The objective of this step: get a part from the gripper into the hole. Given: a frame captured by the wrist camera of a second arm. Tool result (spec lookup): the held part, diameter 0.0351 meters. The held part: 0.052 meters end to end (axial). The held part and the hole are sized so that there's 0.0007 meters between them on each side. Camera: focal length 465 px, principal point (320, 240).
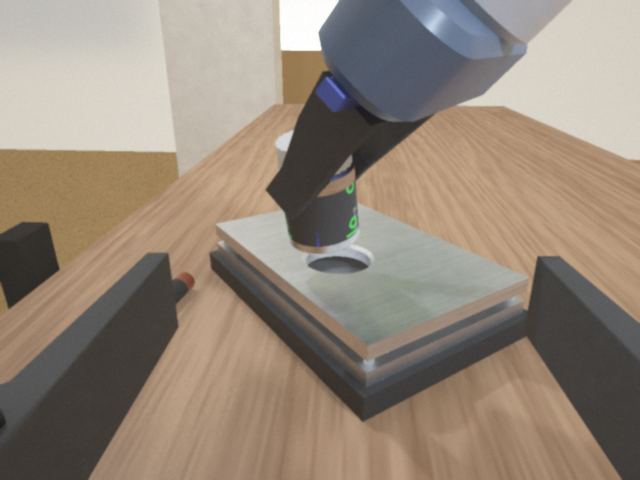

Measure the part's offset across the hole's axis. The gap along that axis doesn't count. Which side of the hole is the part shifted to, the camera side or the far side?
The camera side, 21 mm.
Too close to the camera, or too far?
Too close.
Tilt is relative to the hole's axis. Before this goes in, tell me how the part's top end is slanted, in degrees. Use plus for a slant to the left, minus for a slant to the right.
+6°
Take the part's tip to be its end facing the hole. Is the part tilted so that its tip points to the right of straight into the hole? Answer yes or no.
yes
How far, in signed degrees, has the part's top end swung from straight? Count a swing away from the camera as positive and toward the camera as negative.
-9°
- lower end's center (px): (324, 237)
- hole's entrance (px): (338, 257)
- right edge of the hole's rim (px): (370, 257)
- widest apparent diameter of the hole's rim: 65 px
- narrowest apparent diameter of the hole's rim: 28 px
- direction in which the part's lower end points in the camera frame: [0.11, 0.84, 0.53]
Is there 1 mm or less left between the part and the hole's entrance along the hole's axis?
no
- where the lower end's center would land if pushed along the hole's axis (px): (324, 274)
